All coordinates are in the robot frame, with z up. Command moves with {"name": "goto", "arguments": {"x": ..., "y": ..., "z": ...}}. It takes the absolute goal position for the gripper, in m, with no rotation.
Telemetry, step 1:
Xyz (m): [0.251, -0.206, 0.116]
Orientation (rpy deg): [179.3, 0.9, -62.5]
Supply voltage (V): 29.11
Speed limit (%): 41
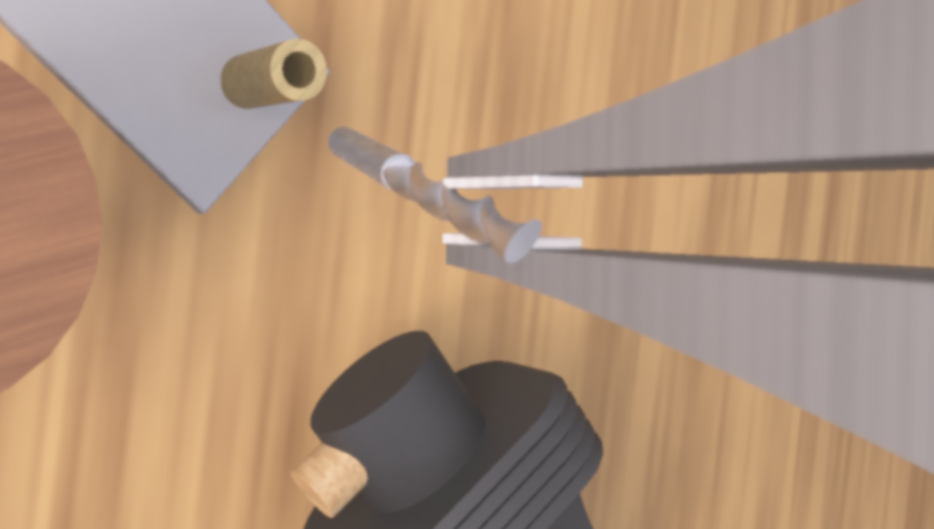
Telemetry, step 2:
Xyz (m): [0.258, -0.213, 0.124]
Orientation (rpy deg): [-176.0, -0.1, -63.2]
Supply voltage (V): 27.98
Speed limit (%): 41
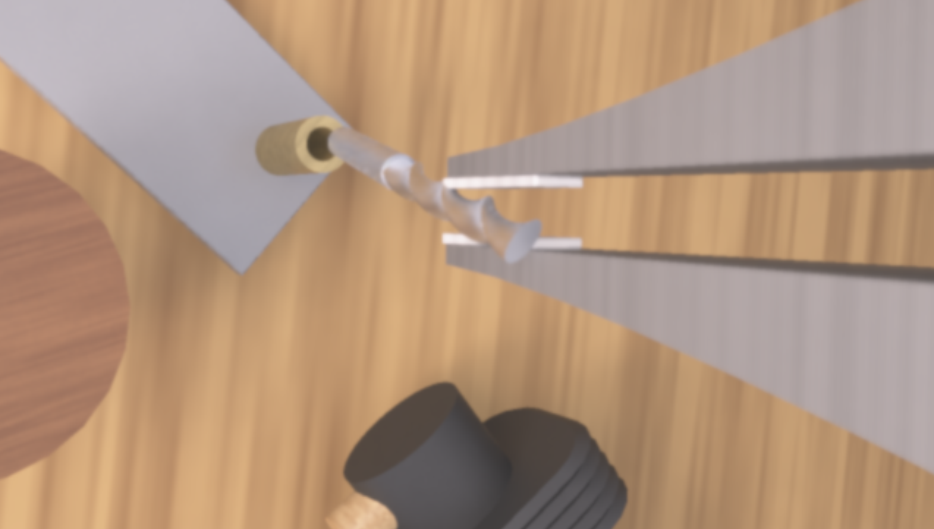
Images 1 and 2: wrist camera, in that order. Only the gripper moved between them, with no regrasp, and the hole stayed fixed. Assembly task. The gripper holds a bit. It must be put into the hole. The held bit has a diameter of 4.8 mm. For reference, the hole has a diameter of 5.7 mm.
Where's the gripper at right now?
[0.258, -0.213, 0.124]
